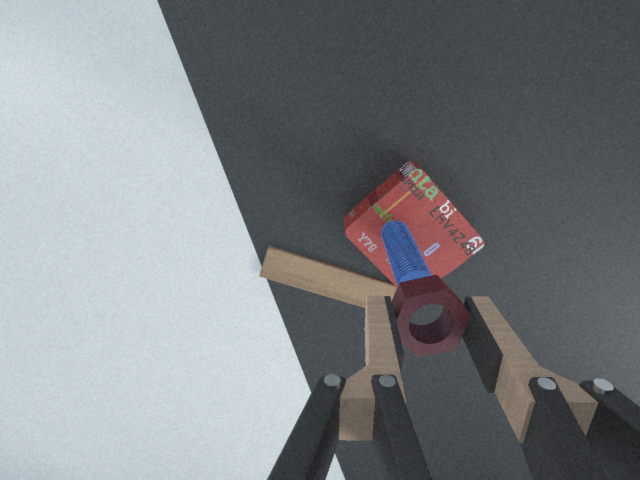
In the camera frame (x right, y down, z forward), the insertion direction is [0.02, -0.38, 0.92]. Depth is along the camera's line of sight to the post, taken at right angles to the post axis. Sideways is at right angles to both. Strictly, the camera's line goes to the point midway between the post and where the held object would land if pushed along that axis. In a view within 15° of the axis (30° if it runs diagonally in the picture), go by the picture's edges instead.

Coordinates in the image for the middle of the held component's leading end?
x=422, y=306
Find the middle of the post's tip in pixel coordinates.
x=416, y=286
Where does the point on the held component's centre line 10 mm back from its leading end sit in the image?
x=429, y=319
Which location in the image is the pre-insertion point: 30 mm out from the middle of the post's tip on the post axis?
x=433, y=325
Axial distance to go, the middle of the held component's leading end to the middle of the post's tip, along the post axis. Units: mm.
16.6 mm
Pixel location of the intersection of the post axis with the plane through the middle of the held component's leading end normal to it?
x=425, y=306
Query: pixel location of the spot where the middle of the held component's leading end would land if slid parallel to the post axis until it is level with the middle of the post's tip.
x=414, y=286
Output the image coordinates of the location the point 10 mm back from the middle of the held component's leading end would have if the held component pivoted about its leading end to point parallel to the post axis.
x=428, y=320
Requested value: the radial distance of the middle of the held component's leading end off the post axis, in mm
0.9
